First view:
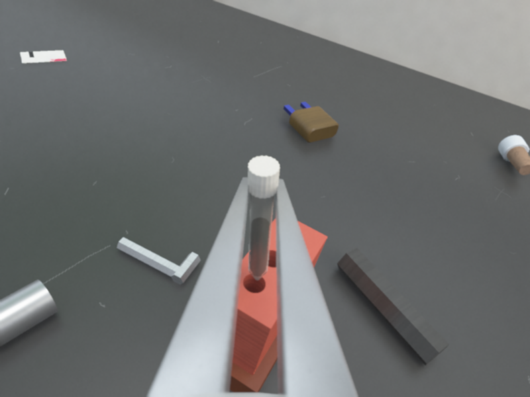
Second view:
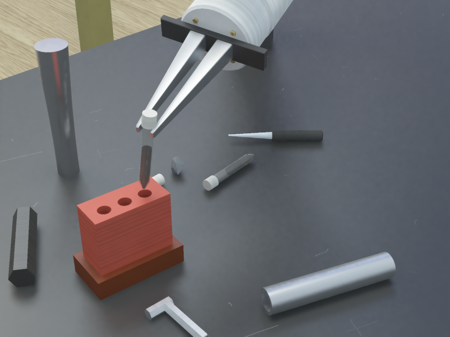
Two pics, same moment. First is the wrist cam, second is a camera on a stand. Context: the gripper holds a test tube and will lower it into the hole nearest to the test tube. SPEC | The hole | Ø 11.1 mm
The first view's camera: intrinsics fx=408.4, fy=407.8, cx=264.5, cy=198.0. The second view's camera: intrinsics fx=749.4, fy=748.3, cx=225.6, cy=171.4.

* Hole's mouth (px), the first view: [254, 283]
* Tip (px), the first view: [257, 278]
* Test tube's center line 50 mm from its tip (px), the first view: [261, 205]
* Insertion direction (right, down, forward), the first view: [-0.18, 0.70, 0.69]
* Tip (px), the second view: [143, 188]
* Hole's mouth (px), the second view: [144, 193]
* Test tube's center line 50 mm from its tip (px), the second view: [147, 136]
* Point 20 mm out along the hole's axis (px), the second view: [143, 172]
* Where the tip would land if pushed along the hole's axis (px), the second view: [144, 193]
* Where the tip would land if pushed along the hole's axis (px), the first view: [255, 283]

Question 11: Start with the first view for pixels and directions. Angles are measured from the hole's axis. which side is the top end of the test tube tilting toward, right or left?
left

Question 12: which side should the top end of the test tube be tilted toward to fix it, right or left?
right

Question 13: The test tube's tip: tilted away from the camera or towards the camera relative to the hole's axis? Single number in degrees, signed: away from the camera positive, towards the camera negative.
3

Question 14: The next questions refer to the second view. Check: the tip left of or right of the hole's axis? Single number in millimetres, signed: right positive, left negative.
-1
